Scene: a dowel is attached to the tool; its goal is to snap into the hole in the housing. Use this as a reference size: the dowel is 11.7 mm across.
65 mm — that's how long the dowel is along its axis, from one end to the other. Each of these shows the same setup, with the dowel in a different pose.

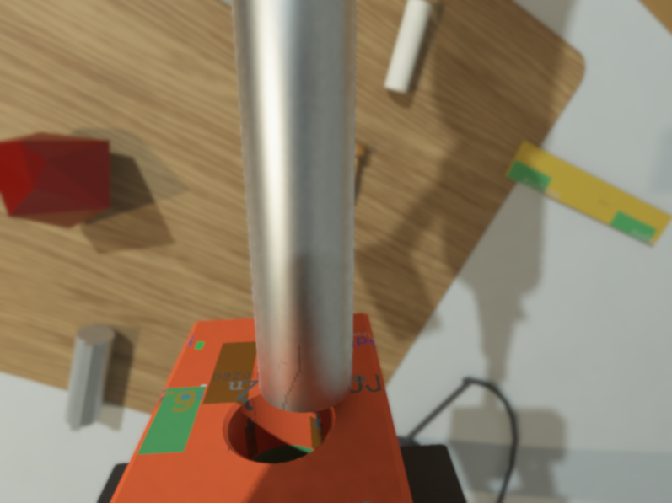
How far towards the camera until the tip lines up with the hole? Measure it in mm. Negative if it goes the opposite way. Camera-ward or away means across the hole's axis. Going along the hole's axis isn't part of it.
+4.2
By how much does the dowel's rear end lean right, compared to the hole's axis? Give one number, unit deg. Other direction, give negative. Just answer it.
+2
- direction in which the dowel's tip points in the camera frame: [0.00, 0.94, 0.34]

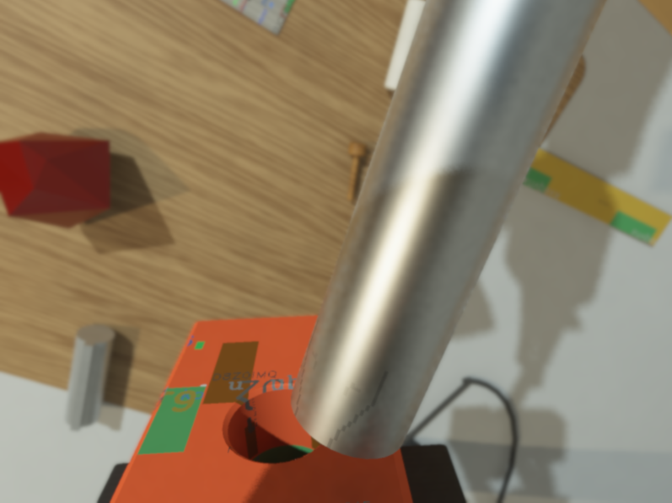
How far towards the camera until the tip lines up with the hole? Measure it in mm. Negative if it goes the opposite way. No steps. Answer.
-7.9
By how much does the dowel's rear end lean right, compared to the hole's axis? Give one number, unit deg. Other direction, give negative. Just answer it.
+20
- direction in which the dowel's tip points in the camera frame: [-0.31, 0.90, 0.31]

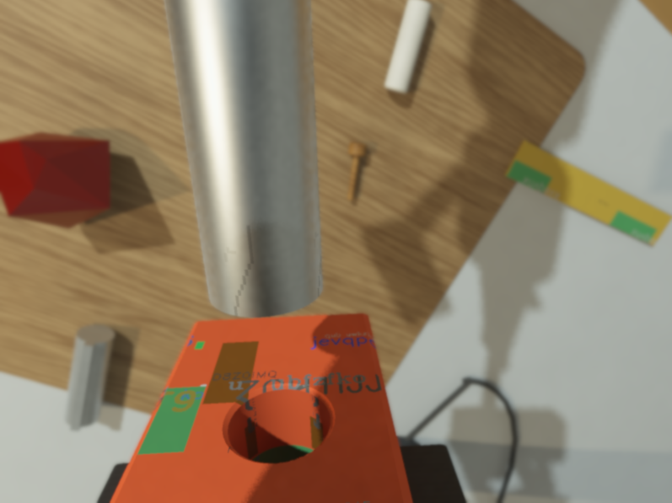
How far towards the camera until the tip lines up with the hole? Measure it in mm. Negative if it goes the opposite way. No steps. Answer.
-0.1
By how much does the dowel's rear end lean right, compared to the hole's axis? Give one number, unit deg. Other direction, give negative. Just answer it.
0
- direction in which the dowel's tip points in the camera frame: [0.03, 0.93, 0.38]

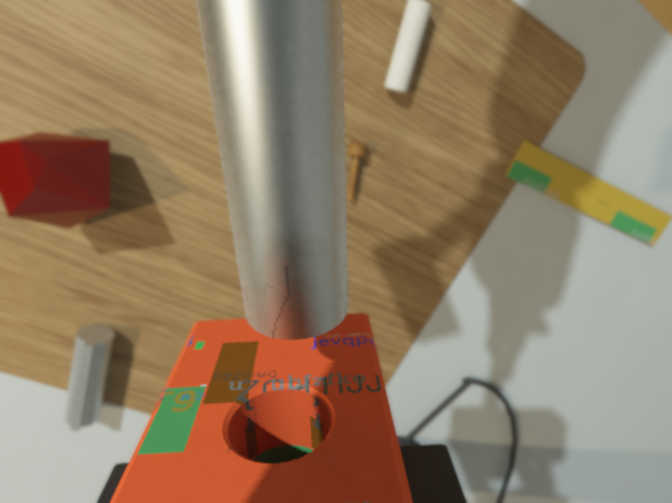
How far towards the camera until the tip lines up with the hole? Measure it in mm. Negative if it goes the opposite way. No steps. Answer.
+3.0
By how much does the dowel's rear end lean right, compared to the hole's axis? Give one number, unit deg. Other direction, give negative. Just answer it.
-1
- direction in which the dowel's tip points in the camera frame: [0.03, 0.87, 0.49]

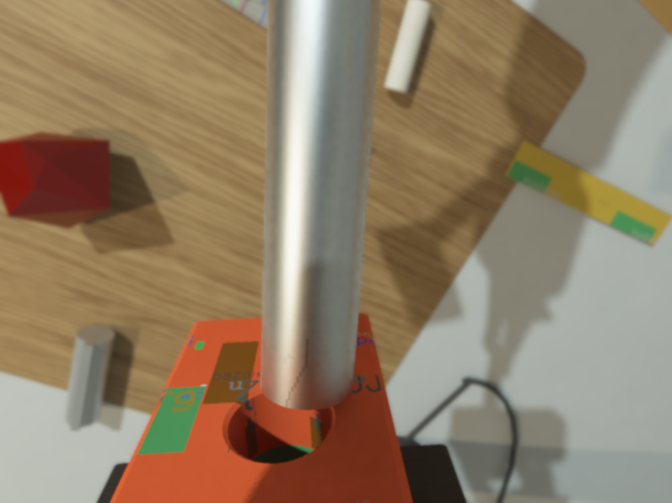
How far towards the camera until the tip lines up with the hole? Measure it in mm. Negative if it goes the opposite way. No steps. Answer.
+4.3
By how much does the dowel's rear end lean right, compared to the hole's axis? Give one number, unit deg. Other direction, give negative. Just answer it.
+6
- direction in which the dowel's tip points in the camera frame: [-0.06, 0.97, 0.24]

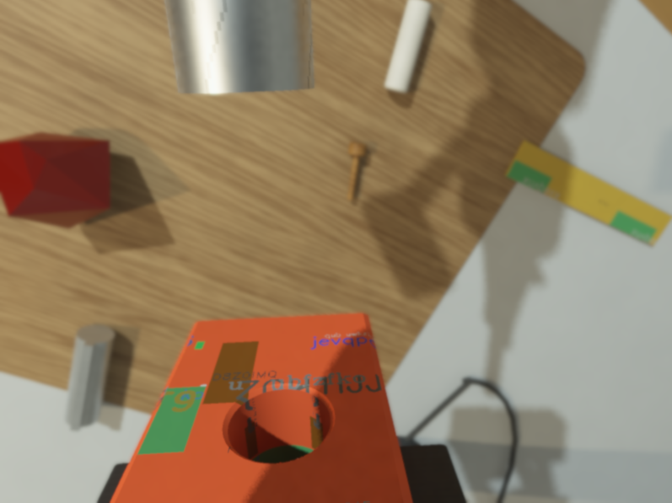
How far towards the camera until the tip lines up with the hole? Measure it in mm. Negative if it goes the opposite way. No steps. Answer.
0.0
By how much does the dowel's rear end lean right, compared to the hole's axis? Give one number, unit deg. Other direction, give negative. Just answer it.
0
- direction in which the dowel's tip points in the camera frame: [0.03, 0.93, 0.38]
